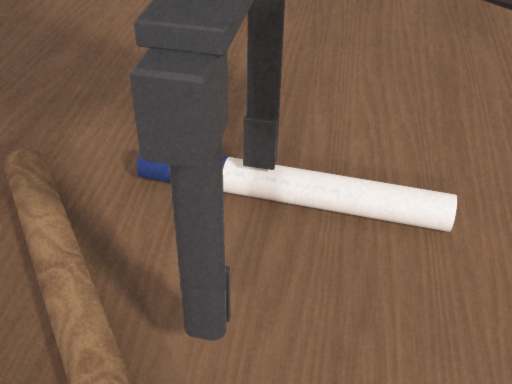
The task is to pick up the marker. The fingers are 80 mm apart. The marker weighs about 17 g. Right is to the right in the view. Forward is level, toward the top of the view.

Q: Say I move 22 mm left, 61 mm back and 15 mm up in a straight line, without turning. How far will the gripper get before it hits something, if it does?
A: All the way
